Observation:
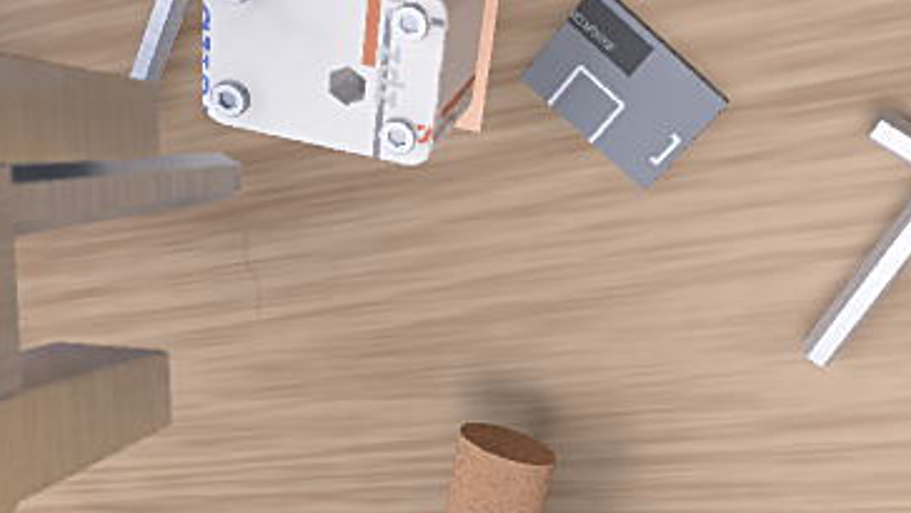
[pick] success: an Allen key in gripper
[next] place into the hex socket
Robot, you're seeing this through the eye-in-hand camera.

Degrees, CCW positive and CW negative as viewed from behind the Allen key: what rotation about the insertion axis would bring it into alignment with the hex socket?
-14°
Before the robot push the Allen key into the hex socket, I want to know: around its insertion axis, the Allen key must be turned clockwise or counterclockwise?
Clockwise
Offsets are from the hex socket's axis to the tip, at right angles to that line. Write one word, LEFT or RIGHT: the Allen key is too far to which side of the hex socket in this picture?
LEFT
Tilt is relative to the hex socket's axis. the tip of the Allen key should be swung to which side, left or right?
right
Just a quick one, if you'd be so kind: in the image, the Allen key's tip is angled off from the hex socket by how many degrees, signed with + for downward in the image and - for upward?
+20°
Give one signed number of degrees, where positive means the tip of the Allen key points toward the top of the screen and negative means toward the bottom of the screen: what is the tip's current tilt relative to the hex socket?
-20
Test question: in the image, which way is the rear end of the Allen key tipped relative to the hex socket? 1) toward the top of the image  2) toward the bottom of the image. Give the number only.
1
